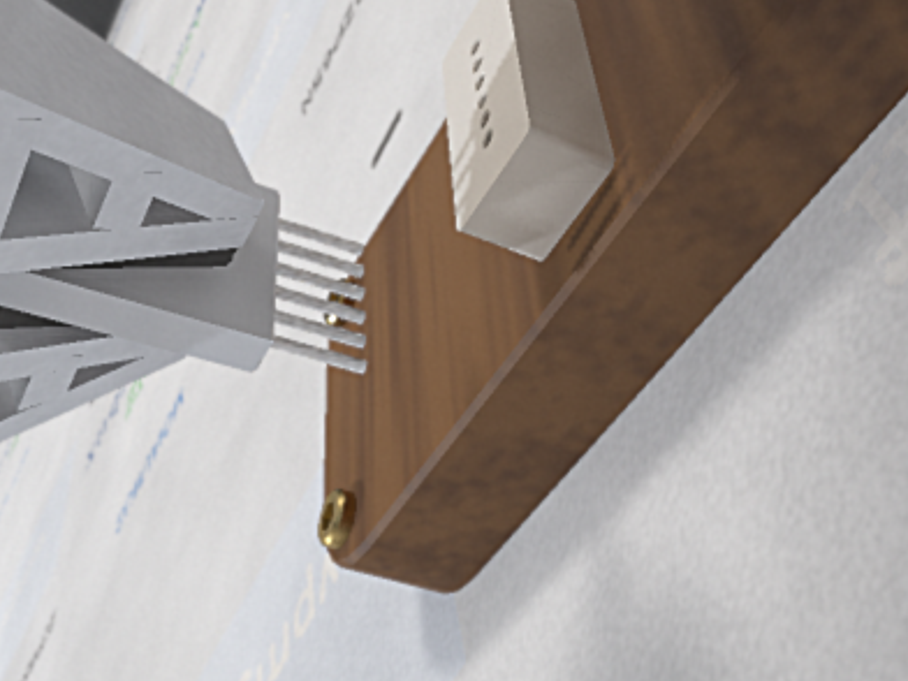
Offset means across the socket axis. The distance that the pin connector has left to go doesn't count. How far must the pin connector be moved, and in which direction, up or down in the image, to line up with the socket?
19 mm up

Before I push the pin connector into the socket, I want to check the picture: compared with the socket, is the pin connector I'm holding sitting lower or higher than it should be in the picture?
lower

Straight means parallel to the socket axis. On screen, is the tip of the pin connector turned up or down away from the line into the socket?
up
